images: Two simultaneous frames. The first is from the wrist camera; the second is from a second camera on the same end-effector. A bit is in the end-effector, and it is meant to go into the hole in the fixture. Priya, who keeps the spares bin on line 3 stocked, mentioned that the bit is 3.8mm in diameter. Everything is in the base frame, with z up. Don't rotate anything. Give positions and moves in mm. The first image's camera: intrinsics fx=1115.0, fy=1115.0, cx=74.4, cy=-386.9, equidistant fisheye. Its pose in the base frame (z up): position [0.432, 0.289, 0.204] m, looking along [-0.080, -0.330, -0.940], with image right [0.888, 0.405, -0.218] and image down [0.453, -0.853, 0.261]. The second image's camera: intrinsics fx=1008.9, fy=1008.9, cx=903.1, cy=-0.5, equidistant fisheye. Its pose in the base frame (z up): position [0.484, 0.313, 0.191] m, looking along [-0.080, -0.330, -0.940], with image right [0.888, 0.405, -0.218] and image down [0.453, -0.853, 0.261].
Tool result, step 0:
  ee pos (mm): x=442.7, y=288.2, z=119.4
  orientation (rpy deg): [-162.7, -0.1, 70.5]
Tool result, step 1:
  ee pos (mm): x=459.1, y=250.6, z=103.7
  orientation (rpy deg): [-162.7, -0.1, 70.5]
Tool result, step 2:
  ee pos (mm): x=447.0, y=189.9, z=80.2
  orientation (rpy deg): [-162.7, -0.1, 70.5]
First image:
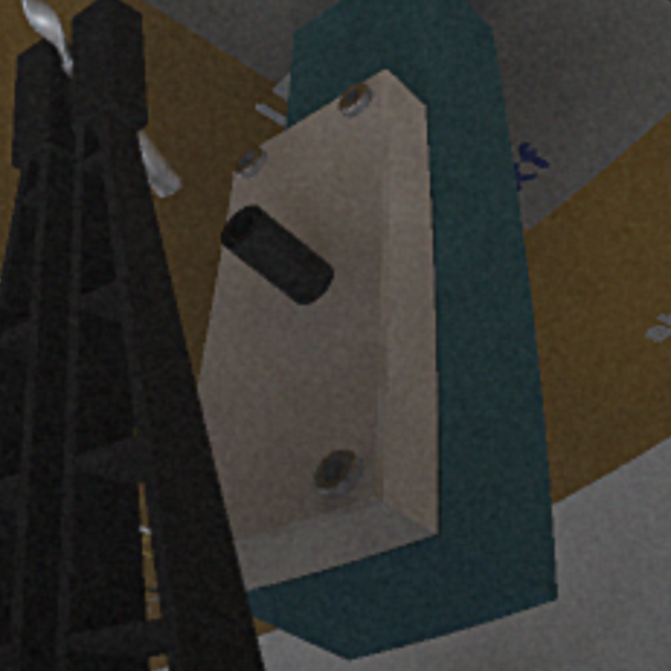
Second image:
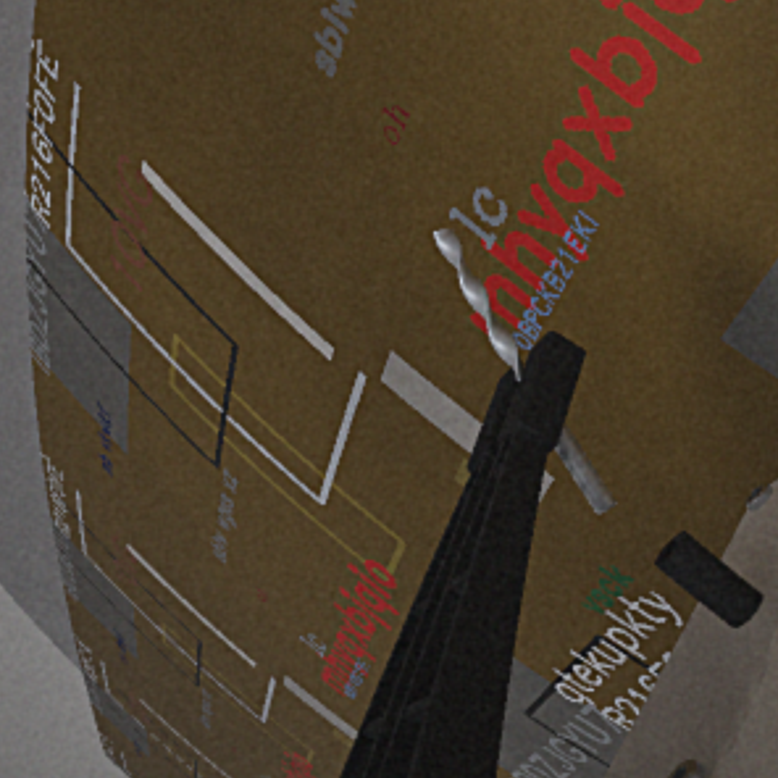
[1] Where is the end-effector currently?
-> x=447.0, y=189.9, z=80.2
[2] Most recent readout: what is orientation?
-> [-162.7, -0.1, 70.5]
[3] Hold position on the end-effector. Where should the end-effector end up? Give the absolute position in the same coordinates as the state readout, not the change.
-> x=447.0, y=189.9, z=80.2
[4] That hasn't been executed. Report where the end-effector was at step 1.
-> x=459.1, y=250.6, z=103.7
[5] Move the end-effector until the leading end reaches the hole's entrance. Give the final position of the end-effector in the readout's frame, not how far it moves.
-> x=458.3, y=188.9, z=80.1
